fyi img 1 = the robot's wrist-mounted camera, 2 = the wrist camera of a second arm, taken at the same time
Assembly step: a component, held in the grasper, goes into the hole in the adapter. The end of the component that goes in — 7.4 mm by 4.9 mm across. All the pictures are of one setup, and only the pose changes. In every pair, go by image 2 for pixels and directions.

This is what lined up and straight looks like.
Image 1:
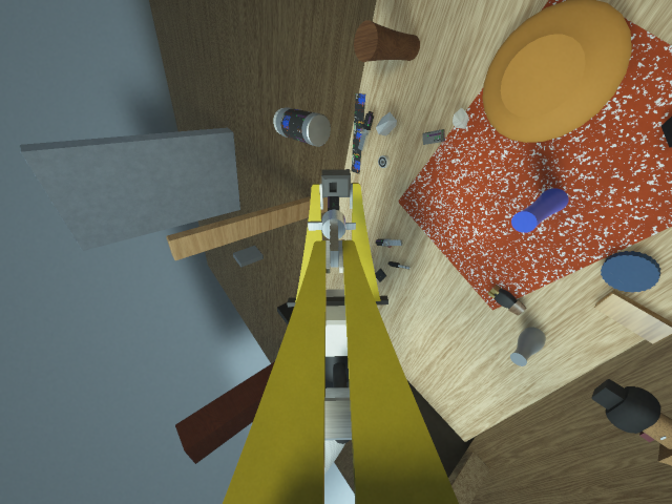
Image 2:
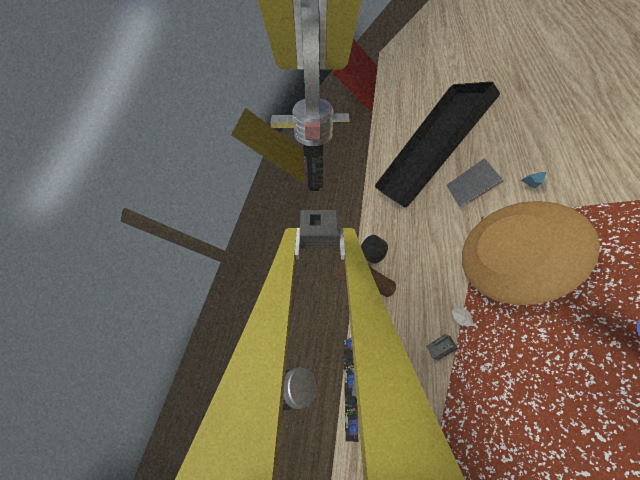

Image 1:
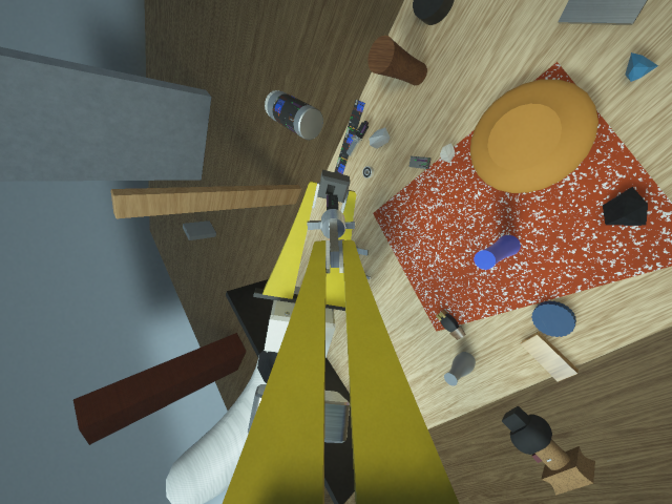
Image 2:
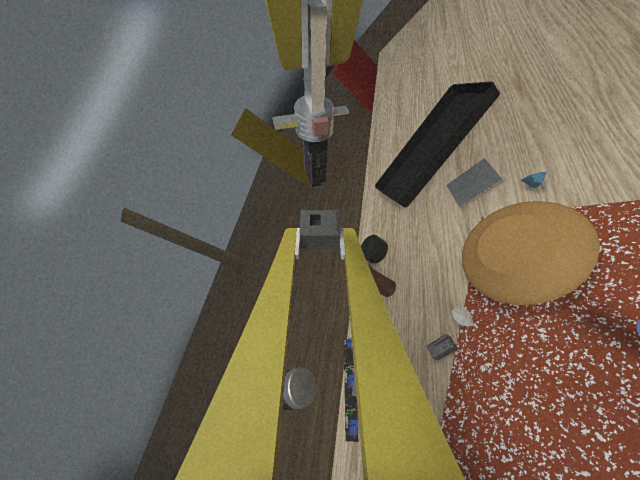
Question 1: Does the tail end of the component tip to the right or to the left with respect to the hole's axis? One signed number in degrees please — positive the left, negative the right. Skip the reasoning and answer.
-1
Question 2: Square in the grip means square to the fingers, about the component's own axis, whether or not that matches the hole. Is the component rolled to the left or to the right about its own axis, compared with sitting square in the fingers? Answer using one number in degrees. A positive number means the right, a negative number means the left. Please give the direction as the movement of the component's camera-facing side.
0
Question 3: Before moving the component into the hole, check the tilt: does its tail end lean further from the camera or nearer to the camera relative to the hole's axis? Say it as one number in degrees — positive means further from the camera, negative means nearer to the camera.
-1
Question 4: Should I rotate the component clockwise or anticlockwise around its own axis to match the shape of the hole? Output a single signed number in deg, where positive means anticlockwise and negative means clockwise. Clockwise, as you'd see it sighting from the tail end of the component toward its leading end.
-15
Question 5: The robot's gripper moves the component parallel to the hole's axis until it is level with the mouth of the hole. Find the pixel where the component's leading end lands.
(315, 214)
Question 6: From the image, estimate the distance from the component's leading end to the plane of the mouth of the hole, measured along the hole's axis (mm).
25.6 mm

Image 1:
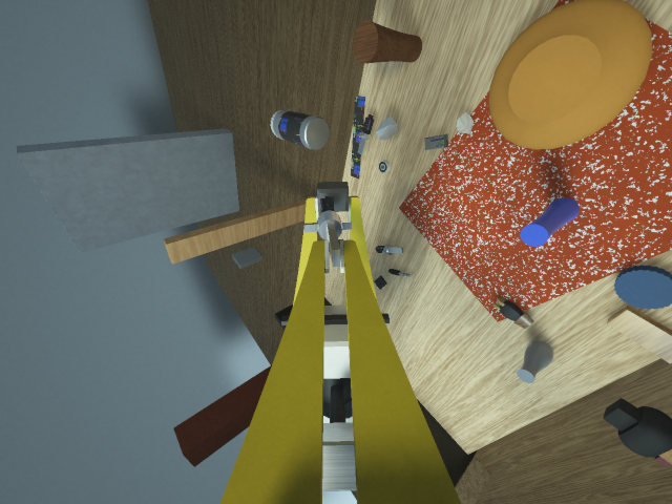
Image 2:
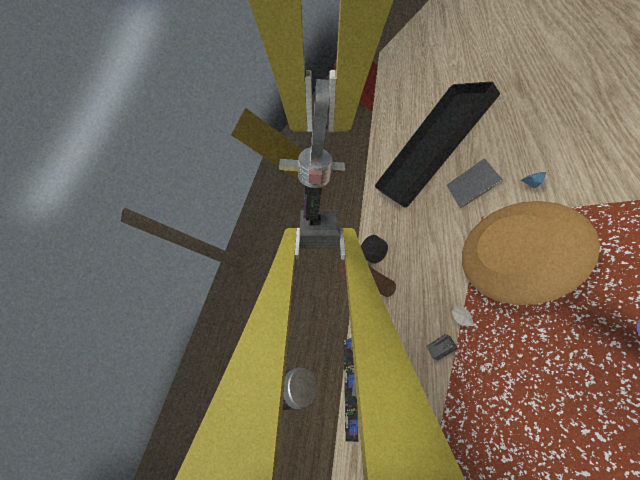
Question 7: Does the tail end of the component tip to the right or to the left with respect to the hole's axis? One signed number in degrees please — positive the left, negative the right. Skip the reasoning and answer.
-6
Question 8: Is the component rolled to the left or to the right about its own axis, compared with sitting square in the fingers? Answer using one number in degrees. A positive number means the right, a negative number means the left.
0
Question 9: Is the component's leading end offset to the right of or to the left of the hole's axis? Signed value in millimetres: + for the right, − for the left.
-3.0
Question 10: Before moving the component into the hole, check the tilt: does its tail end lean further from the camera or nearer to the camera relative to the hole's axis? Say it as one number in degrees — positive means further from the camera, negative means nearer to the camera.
1
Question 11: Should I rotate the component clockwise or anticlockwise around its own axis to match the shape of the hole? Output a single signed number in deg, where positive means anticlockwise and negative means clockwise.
0
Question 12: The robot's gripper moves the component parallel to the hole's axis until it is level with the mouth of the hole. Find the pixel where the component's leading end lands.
(310, 219)
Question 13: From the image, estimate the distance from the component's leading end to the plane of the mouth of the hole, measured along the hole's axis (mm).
3.1 mm

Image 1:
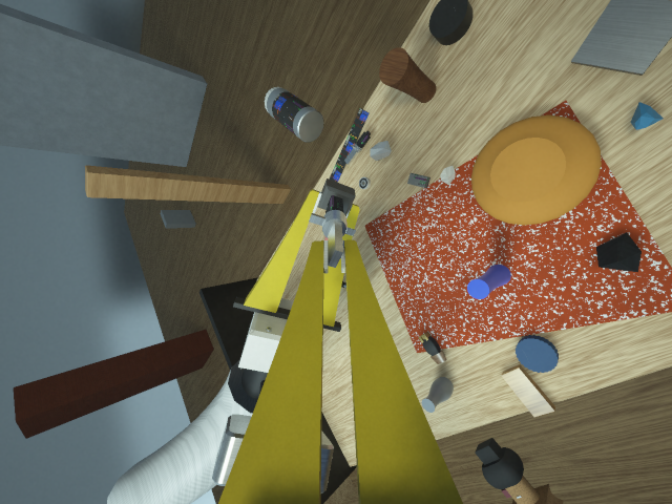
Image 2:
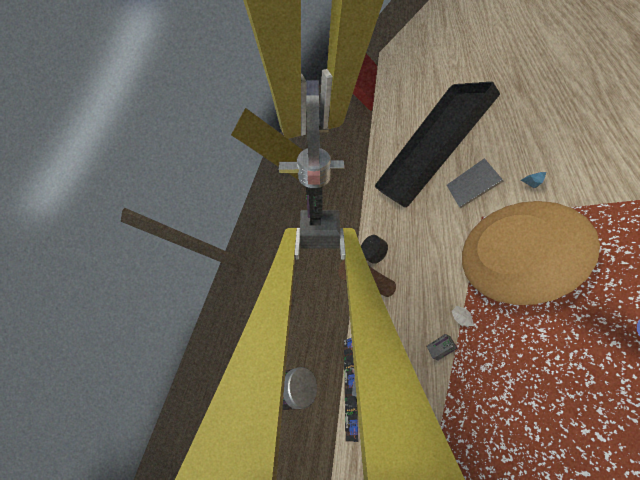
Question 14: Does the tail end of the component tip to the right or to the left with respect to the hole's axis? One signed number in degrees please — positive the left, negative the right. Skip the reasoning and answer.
0
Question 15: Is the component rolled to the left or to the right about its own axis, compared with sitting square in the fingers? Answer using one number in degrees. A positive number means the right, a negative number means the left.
-22
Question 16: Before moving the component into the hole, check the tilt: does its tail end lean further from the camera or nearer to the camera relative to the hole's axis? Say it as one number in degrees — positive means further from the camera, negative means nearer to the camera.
0
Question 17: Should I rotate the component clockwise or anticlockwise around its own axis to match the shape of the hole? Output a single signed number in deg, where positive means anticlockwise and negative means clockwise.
0
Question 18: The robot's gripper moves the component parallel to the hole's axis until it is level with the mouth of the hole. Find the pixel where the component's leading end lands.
(315, 217)
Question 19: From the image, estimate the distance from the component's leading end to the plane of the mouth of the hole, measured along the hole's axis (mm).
2.4 mm

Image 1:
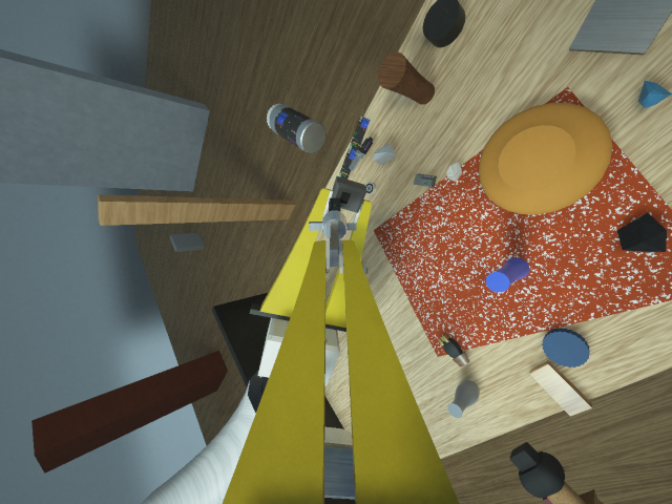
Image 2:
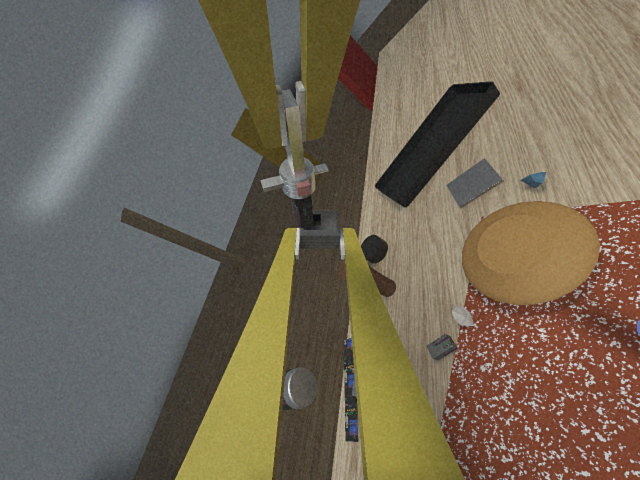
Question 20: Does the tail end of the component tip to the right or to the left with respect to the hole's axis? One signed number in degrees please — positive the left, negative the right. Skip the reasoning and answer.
2
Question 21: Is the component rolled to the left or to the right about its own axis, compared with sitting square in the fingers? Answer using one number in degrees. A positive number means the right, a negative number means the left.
0
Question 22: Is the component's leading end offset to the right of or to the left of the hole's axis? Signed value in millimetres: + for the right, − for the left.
-6.9
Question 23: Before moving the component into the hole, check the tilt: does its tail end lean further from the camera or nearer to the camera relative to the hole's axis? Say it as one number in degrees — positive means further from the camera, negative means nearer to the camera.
-2
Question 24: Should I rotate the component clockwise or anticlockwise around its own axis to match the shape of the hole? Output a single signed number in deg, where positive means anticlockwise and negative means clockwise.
-19
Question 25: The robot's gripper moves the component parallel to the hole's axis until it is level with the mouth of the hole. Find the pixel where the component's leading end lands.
(303, 226)
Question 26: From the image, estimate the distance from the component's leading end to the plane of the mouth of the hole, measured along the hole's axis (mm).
3.0 mm

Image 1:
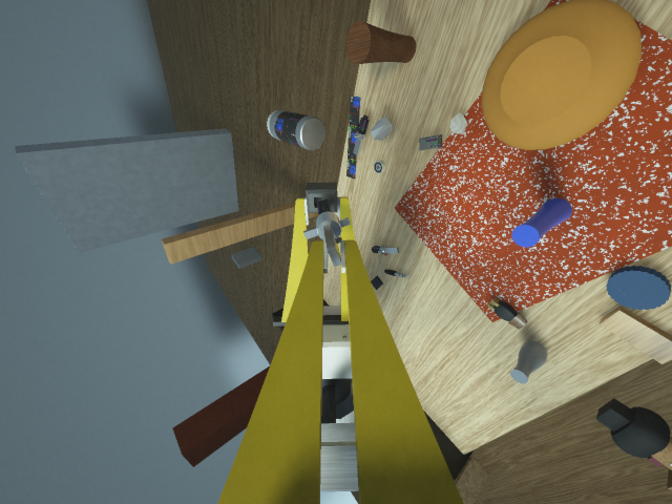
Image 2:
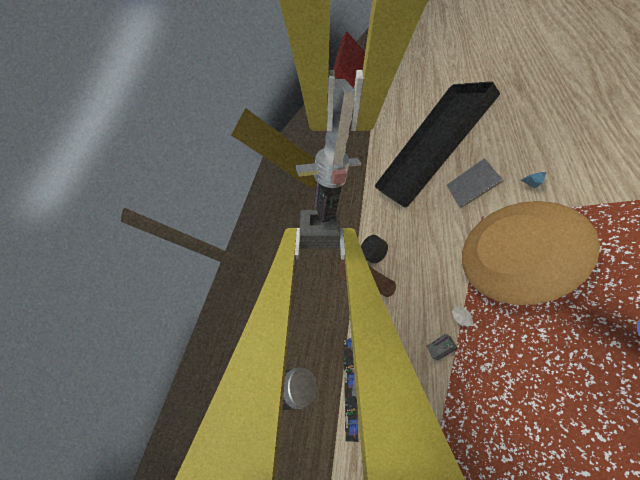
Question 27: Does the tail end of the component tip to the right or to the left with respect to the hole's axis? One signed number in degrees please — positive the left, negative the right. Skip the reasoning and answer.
-6
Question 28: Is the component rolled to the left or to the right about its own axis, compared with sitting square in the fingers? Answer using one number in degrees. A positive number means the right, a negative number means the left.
18
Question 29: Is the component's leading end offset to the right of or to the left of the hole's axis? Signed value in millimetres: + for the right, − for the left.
4.7
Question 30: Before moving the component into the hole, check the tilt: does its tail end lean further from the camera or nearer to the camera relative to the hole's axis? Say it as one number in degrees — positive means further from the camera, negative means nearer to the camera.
3
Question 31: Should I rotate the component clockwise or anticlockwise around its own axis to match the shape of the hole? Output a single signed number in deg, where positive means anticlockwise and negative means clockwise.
-17
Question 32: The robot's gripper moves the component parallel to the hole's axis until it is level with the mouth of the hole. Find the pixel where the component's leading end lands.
(323, 221)
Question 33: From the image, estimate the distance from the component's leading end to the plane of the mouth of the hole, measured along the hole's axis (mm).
3.1 mm
